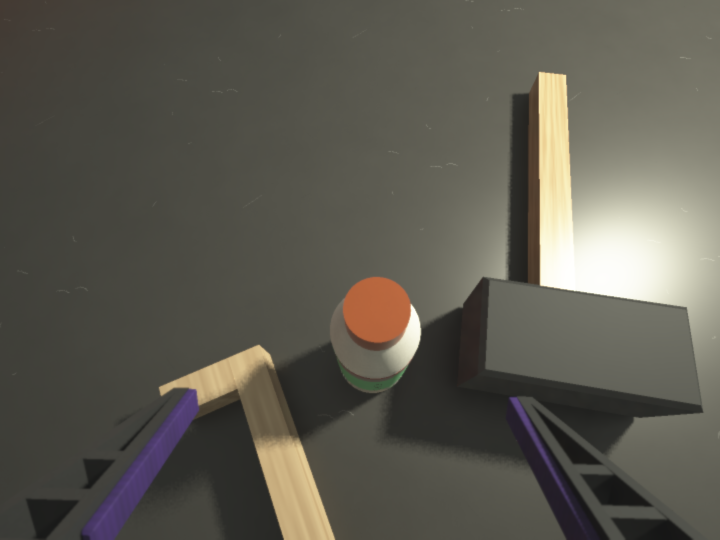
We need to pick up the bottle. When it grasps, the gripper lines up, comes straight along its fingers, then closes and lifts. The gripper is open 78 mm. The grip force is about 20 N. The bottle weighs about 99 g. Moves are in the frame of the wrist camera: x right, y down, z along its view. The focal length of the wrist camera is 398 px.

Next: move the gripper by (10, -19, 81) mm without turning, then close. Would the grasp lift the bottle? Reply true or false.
true

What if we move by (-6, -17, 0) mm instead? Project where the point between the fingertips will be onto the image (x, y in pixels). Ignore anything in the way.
(327, 336)

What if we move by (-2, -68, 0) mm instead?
(344, 134)

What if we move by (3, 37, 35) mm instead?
(362, 477)

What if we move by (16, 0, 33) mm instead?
(402, 370)

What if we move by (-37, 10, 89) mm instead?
(277, 362)

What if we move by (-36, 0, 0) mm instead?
(209, 403)

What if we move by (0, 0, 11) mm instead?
(352, 389)
